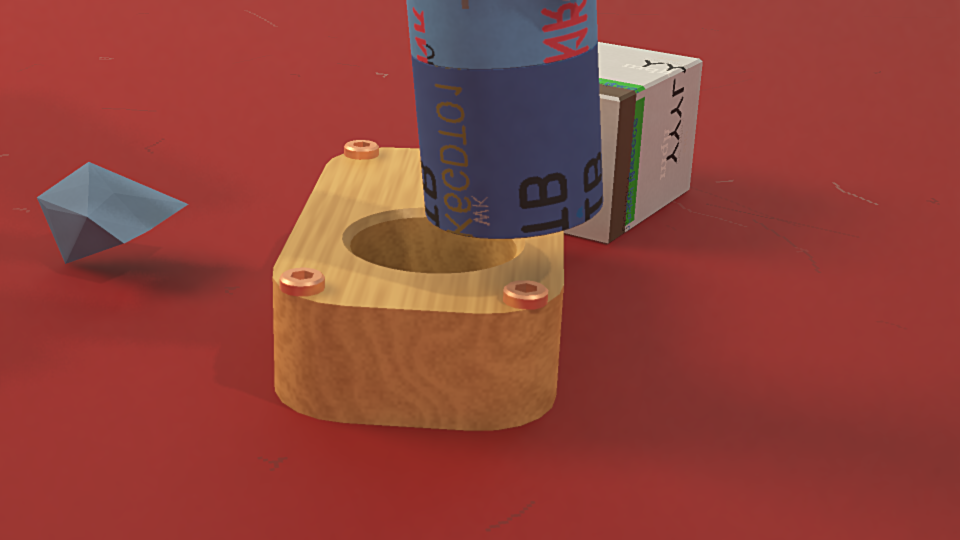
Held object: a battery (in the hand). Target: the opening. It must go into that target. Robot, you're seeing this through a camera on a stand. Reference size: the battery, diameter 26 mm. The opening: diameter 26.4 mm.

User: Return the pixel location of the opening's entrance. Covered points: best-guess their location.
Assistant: (433, 238)
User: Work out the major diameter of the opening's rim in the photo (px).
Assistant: 167
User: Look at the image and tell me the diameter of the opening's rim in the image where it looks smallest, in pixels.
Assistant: 60
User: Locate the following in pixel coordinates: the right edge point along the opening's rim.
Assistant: (517, 241)
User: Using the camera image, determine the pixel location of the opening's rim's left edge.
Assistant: (350, 235)
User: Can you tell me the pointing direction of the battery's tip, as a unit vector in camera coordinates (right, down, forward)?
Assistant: [0.07, 0.92, 0.39]
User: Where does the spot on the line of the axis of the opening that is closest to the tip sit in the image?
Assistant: (435, 175)
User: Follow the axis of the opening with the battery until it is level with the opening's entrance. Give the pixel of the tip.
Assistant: (510, 274)
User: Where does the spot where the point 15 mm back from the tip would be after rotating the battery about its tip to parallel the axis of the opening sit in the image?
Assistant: (519, 108)
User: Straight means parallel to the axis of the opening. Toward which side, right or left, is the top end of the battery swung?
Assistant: left
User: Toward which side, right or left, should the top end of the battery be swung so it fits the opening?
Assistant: right
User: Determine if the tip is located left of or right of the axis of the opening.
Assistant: right
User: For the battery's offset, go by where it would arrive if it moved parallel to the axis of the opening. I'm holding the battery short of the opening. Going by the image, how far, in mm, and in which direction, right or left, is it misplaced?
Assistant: 12.0 mm, right
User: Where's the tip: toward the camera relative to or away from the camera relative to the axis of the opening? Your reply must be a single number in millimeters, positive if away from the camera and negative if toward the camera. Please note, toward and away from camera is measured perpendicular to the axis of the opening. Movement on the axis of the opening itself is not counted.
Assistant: -13.6
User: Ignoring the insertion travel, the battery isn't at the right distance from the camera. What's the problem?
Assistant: It's too close to the camera.
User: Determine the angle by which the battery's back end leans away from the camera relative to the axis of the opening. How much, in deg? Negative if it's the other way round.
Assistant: -1
